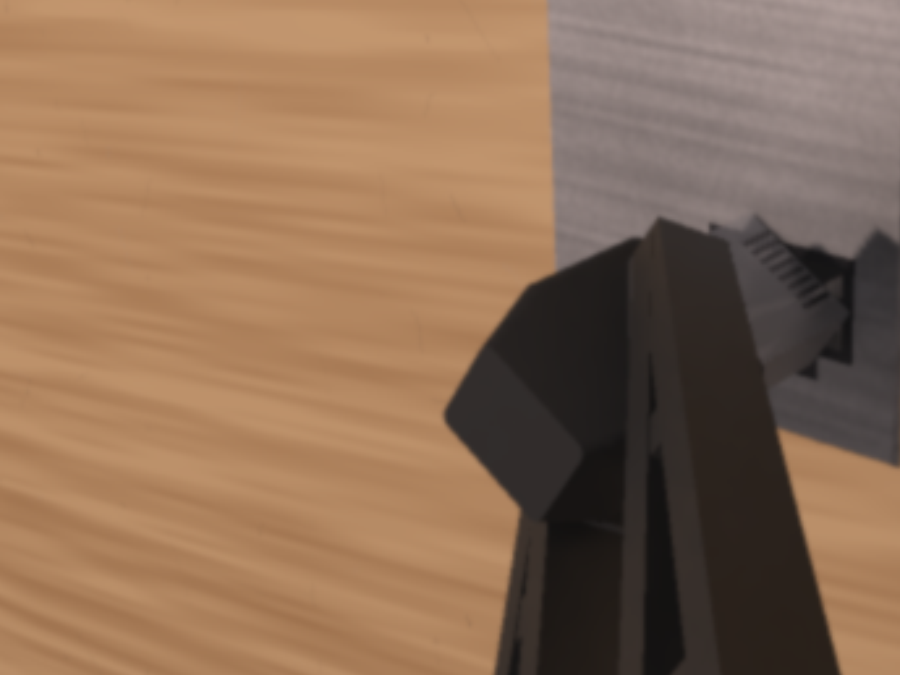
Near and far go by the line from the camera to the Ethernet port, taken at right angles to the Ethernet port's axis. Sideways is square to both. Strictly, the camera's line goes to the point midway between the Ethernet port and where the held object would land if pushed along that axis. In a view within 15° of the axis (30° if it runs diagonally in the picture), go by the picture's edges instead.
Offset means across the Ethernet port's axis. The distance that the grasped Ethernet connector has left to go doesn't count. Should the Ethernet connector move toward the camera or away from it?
away
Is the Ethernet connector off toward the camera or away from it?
toward
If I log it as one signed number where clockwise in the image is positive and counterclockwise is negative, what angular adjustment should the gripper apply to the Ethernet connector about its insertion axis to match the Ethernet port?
-33°
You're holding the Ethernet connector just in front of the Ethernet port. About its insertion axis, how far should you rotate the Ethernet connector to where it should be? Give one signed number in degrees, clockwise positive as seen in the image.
-33°
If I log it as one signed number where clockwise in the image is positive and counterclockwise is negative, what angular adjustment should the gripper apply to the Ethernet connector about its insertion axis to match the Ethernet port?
-33°
